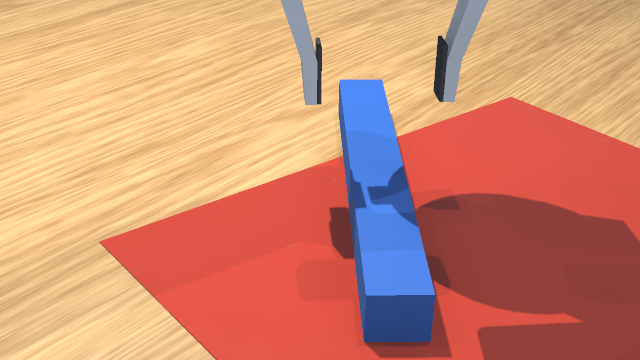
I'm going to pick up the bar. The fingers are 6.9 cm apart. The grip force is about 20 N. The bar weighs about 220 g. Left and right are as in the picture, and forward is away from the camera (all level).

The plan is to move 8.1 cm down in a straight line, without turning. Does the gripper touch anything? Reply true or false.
true
